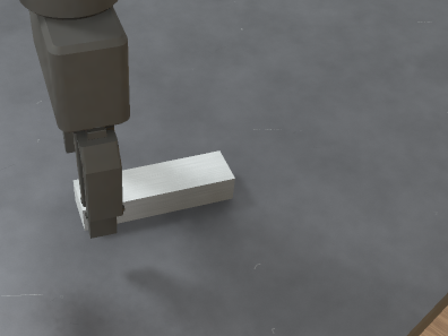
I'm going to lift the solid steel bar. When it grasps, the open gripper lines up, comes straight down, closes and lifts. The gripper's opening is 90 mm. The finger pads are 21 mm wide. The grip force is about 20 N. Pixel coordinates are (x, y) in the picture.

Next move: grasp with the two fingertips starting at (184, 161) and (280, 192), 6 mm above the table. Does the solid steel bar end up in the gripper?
No
